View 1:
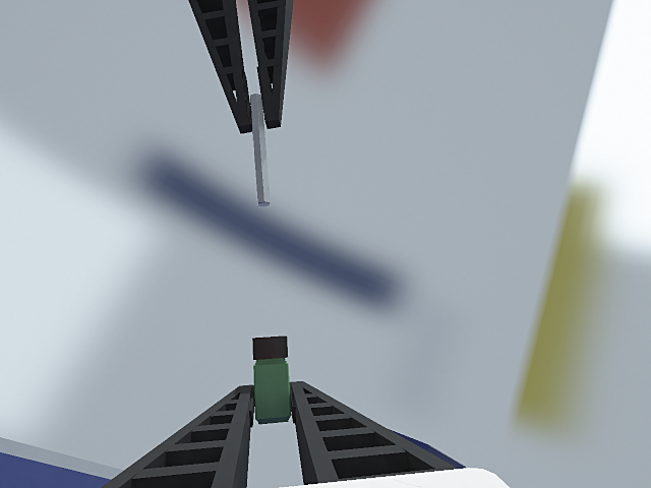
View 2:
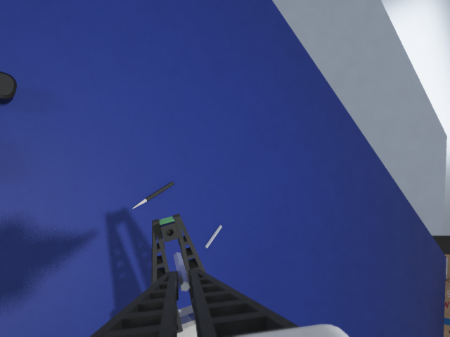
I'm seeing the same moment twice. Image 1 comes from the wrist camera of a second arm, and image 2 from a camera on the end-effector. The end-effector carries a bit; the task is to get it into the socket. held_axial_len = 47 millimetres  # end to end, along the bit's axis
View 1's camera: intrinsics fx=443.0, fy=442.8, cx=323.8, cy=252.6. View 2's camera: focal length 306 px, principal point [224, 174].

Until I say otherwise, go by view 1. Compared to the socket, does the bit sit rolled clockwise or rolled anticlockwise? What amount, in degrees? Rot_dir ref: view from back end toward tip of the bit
Unclear from this view: probably between 1.0 deg clockwise and 33.0 deg anticlockwise. I'd look again from closer, or from another side.

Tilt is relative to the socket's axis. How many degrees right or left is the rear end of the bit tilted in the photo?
1.5° left.

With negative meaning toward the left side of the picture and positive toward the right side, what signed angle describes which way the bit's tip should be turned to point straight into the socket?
-1.5°

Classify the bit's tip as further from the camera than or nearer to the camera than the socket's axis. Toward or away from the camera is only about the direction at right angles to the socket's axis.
Nearer

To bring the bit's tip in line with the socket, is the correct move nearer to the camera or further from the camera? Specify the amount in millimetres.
Further, 2 mm
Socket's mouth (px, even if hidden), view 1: [269, 337]
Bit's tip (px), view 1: [263, 204]
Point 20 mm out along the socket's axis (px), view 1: [267, 283]
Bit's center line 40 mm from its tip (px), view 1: [257, 111]
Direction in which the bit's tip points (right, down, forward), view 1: [0.10, 0.97, -0.22]
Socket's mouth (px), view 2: [170, 232]
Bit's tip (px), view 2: [177, 255]
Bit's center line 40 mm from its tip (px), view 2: [183, 281]
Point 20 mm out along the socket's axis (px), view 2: [172, 239]
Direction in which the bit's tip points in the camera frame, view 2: [-0.23, -0.07, 0.97]
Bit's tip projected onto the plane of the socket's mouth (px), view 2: [170, 235]
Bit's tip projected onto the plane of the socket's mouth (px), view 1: [269, 337]
